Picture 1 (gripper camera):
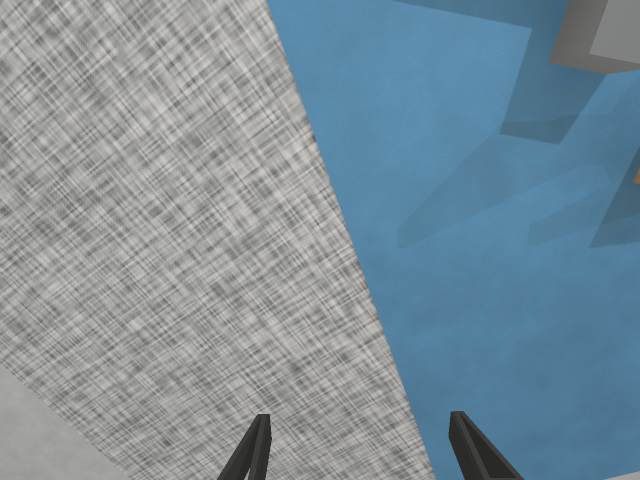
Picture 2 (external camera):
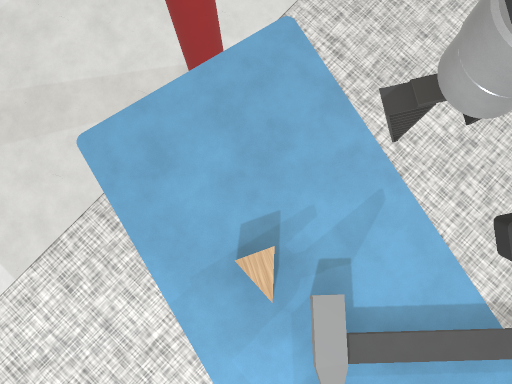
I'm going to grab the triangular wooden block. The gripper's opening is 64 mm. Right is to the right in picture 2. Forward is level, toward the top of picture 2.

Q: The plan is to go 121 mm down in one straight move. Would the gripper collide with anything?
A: Yes
